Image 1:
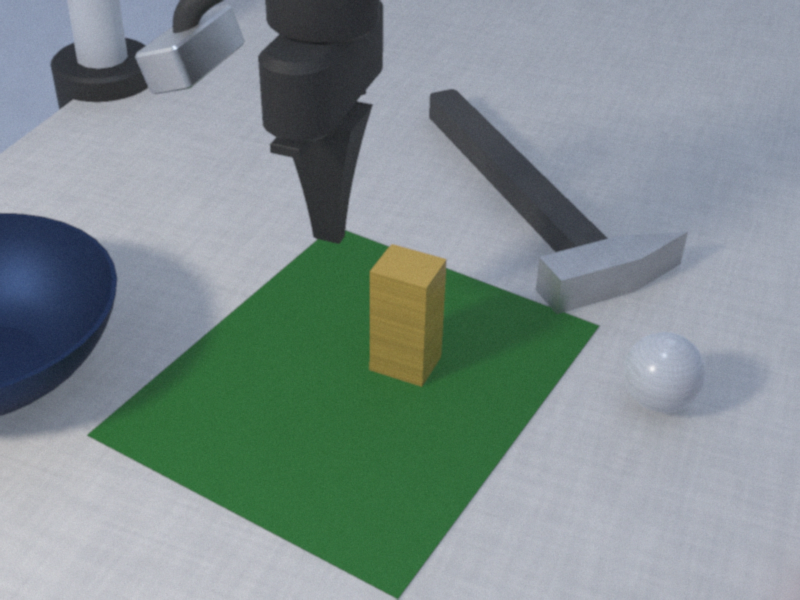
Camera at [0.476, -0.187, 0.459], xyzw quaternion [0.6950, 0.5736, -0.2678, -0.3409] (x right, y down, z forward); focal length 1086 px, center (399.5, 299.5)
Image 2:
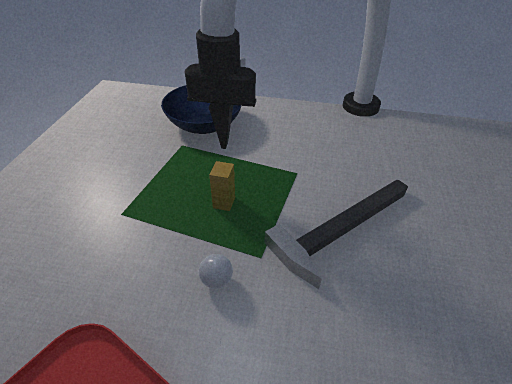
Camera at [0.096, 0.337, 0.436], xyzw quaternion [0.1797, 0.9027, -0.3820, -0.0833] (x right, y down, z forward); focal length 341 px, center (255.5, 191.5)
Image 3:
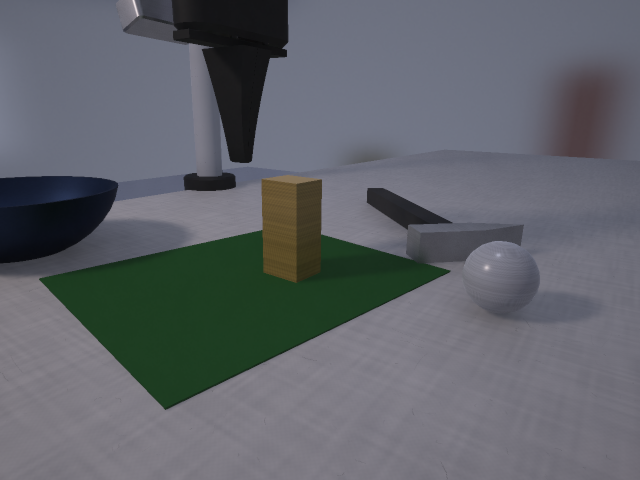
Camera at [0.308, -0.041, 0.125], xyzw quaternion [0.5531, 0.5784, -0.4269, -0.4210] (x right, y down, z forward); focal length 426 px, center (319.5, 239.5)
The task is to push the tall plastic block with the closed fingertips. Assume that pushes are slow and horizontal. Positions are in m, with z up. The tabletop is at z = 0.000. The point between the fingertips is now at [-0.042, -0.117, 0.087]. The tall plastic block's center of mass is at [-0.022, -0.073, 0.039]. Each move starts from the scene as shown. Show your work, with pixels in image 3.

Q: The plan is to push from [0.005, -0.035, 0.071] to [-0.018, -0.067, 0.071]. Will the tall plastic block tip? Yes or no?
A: Center of mass: [292, 227]
Path: [340, 193] to [298, 187]
The push is 0.071 m up, and the edge of the base is 0.018 m past the center of mass.
Tipping takes table friction over about 0.3, and most tables have more.
Answer: Yes

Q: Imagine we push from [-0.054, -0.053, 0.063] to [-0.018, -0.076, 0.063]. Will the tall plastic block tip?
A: Center of mass: [292, 227]
Path: [319, 190] to [288, 197]
The push is 0.063 m up, and the edge of the base is 0.016 m past the center of mass.
Tipping takes table friction over about 0.3, and most tables have more.
Answer: Yes
